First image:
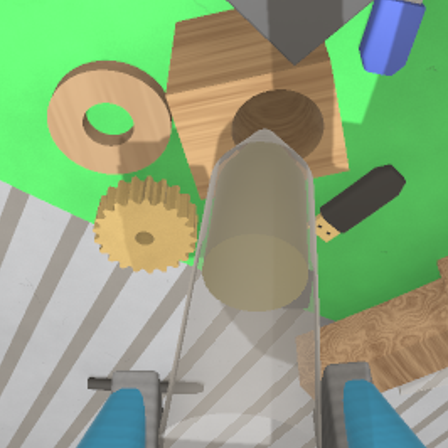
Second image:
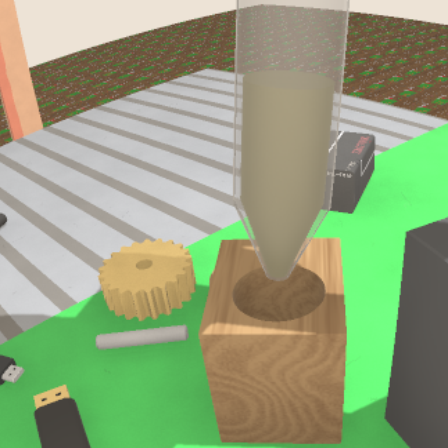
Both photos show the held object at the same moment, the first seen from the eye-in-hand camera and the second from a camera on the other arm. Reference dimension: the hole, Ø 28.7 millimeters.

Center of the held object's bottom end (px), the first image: (264, 139)
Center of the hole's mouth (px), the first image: (277, 129)
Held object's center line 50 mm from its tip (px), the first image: (257, 244)
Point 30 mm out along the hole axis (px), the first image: (285, 192)
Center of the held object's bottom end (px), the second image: (277, 274)
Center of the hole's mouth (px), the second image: (278, 291)
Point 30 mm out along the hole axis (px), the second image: (272, 205)
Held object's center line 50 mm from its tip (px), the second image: (286, 118)
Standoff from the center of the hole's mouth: 0.3 cm
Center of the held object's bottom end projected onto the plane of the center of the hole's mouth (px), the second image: (278, 282)
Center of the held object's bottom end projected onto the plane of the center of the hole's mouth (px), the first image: (264, 133)

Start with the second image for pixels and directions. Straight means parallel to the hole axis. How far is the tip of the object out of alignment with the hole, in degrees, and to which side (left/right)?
6.3 degrees, left

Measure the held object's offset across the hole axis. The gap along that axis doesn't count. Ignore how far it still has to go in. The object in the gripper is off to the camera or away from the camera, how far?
Away from the camera, 4 mm.

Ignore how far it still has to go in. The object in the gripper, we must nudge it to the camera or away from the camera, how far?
To the camera, 4 mm.

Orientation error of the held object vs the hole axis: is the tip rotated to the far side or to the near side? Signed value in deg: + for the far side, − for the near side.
-3.4

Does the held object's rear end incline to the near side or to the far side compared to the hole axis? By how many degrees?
Far side, 3.4°

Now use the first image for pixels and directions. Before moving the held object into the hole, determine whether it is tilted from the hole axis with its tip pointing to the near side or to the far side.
Far side

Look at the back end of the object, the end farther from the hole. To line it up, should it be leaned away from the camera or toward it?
Away
